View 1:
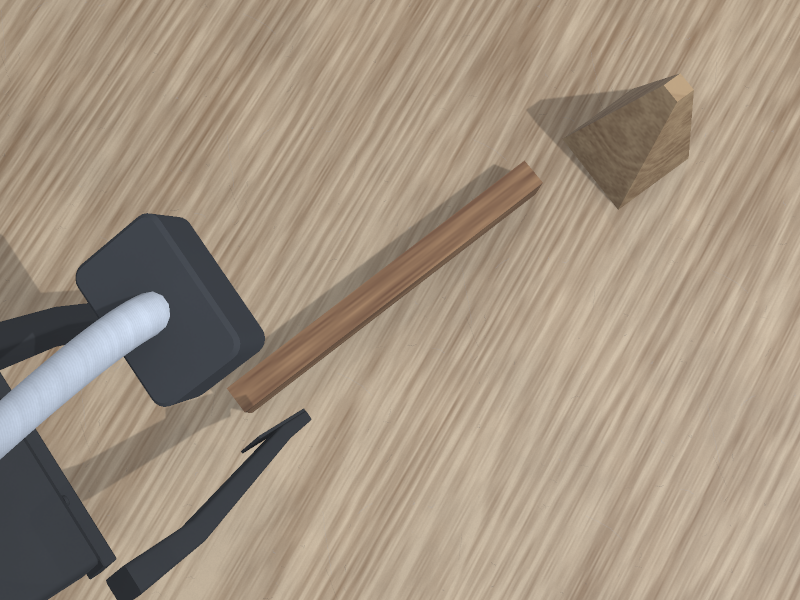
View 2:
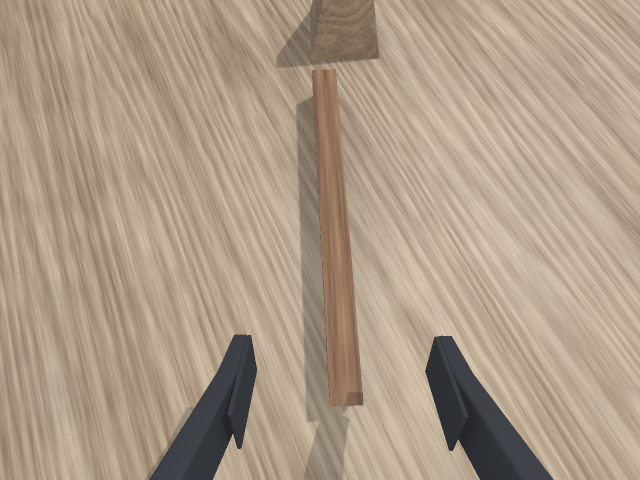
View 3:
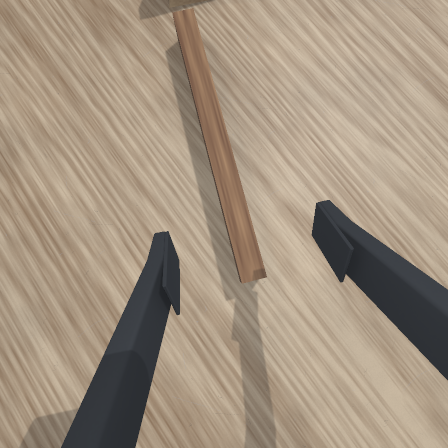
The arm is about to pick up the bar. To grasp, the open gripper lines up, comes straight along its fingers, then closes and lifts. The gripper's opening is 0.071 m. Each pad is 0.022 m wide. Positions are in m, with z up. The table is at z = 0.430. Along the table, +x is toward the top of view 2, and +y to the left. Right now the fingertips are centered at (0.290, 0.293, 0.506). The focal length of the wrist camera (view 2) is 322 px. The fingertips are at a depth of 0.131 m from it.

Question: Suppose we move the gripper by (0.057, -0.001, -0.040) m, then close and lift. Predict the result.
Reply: The fingers miss it, and close on air.

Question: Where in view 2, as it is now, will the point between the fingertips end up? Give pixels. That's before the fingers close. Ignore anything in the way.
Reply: (337, 246)

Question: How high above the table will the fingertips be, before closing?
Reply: 0.036 m

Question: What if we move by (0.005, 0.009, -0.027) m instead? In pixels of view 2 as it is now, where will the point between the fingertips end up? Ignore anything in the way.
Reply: (320, 340)

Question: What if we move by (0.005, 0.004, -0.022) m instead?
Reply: (330, 341)

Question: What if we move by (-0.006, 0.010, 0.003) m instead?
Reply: (316, 370)

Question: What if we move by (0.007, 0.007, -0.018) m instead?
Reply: (325, 336)

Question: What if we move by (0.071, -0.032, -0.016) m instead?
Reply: (399, 208)

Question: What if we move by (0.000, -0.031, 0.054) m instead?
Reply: (480, 360)

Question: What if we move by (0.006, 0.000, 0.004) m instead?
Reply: (341, 339)

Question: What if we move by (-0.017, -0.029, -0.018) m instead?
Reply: (405, 393)
